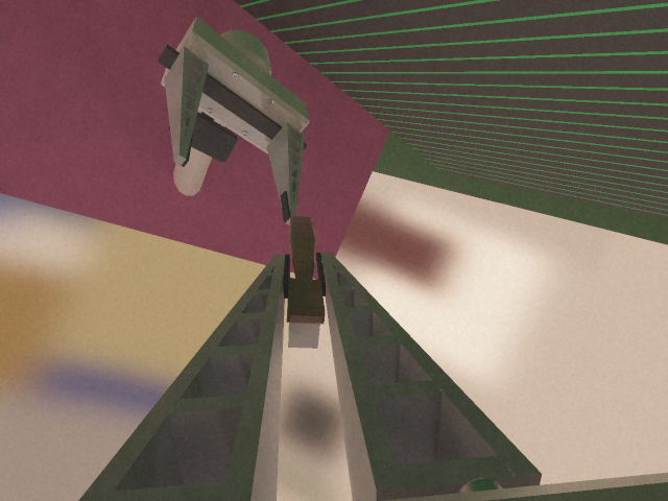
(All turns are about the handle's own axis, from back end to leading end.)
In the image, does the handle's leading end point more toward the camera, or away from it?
Away
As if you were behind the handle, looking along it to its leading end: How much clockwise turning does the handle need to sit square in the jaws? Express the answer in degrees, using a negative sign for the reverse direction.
-7
